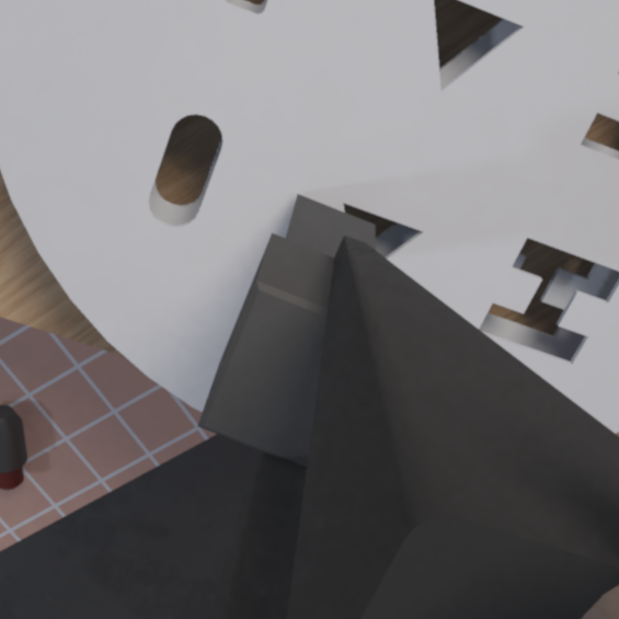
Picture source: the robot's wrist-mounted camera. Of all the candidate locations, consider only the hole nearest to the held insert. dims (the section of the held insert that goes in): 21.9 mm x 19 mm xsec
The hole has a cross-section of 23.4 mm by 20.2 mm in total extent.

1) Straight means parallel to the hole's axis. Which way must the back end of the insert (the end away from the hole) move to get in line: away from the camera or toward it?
Away from the camera
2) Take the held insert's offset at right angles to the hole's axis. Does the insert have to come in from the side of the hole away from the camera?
No
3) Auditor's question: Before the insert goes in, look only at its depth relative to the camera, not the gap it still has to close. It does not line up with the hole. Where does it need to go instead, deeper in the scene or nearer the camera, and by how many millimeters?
Deeper in the scene, 7.0 mm
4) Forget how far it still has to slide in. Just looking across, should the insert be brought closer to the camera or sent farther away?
farther away
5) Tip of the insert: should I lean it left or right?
Left.
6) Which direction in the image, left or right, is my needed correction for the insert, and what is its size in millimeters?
Right, 11.3 mm
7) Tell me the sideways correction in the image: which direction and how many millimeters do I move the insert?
Right, 11.3 mm
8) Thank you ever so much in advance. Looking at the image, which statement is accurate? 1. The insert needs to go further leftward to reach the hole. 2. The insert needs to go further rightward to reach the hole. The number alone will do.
2
